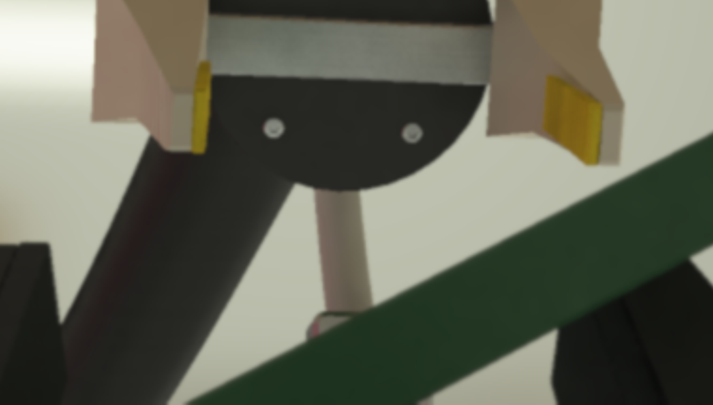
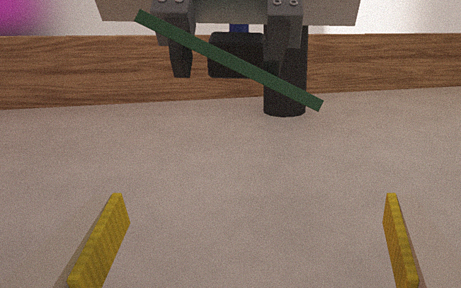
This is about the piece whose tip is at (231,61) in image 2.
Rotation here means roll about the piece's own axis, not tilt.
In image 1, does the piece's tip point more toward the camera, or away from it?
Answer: away
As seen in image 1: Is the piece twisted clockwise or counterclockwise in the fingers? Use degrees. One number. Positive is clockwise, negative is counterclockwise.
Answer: -26
